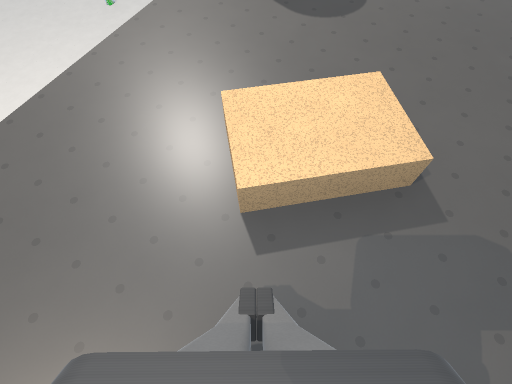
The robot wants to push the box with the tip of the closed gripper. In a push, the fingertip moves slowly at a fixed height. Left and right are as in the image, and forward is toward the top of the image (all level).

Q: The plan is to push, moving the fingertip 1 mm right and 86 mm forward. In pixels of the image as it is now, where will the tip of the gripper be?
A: [257, 140]

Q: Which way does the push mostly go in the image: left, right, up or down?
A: up

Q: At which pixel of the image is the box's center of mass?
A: [314, 137]

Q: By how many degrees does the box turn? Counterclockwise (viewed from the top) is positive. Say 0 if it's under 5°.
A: -30

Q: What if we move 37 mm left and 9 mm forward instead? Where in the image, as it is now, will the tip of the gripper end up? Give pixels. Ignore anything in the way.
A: [171, 278]

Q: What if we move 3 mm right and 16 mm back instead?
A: [264, 343]
